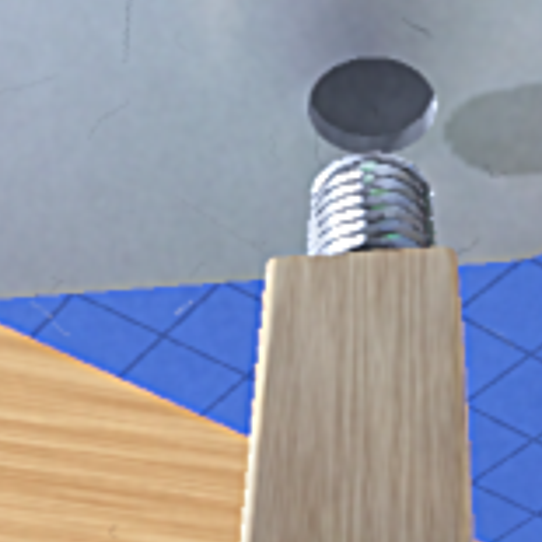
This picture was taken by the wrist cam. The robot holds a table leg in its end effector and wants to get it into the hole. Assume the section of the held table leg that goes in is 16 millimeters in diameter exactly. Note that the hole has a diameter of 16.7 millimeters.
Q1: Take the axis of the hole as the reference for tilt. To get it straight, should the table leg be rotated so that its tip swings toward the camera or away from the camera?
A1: Toward the camera
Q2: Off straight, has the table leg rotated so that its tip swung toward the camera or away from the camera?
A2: Away from the camera
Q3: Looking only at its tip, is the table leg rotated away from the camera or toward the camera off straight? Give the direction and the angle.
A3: Away from the camera, 4°
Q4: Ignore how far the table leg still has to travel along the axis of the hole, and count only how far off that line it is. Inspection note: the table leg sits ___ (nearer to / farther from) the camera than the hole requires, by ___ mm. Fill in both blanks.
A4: Farther from, 8 mm
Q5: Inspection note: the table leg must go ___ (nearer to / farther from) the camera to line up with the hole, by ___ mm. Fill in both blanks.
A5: Nearer to, 8 mm
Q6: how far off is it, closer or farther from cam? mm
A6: farther, 8 mm
